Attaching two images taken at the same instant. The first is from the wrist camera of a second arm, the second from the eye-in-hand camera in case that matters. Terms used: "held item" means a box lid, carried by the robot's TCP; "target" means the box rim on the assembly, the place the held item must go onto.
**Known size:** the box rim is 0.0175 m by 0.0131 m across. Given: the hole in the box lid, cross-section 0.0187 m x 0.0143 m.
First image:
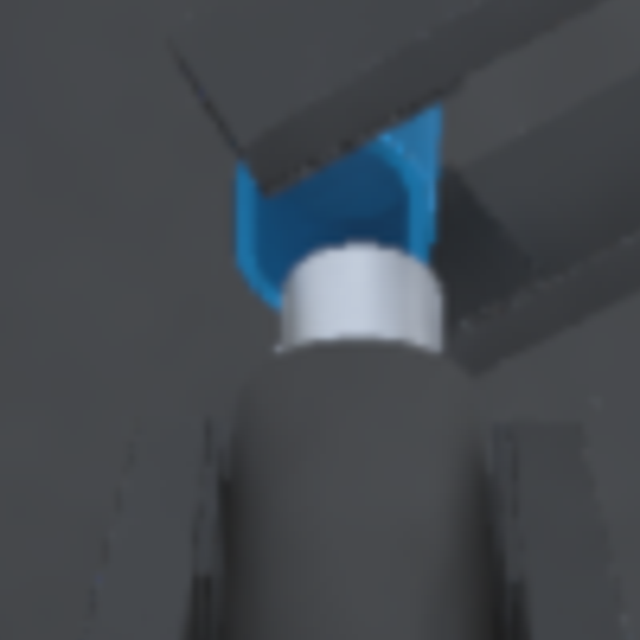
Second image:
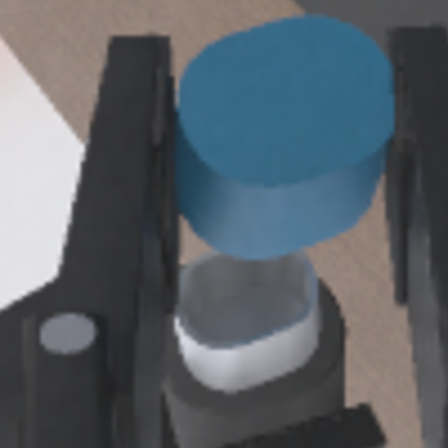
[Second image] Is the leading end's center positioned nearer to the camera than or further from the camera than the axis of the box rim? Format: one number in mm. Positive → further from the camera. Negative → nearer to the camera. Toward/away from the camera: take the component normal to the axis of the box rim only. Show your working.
The second image: leading end at (275, 177), box rim at (244, 291)
The first image: leading end at (331, 227), box rim at (361, 325)
Let g be the gap along the axis, d the offset away from the second image's camera, and s the offset to the right in the second image
s ≈ 4.5 mm
In the second image it looks 11.9 mm out along the axis: 0.42 g + 0.91 d - 0.03 s = 11.9
In the first image it looks 8.9 mm out along the axis: 0.69 g - 0.22 d - 0.69 s = 8.9
Solving: g = 18.8 mm, d = 4.5 mm
=> 4.5
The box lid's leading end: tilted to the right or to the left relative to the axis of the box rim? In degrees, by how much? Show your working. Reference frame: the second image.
Leading end at (275, 177)
10 mm back along its center line: (283, 133)
If it were straight, that would be at (272, 130)
The difference has a component of 10.7 px to the right
At about 9.67 px/mm, that's 10.7 / 9.67 = 1.1 mm
Its tail end leans asin(1.1 / 10) = 6° that way, so its leading end points to the left
=> 6° left
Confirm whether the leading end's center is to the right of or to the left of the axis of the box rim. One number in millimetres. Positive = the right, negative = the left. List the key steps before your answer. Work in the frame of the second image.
Leading end at (275, 177), box rim at (244, 291)
Gap along the axis ≈ 18.8 mm
Pushed straight on, it lands at (280, 254)
Its miss has a component of 38.3 px to the right
Scale that way ≈ 8.43 px/mm
Offset = 38.3 / 8.43 = 4.5 mm
=> 4.5
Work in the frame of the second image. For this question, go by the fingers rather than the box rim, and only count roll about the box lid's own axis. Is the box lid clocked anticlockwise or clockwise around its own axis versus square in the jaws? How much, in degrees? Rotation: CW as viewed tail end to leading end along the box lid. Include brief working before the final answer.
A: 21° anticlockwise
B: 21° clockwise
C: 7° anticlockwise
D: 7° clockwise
Across its leading end, its midline runs from (179, 209) to (368, 146)
Square in the fingers, that would run from (172, 175) to (377, 179)
So it's rolled about 21° anticlockwise
=> A
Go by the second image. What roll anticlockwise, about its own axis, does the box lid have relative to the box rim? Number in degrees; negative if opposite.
1
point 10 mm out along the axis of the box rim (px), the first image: (362, 245)
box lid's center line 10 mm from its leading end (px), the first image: (340, 166)
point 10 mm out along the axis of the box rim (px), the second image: (240, 253)
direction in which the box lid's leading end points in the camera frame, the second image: [-0.08, 0.53, 0.84]
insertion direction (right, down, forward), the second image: [0.03, 0.56, 0.83]
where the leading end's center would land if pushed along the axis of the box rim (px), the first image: (326, 373)
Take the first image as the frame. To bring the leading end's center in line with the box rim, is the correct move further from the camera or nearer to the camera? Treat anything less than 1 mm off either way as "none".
nearer
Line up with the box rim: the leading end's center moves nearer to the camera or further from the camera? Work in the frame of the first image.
nearer
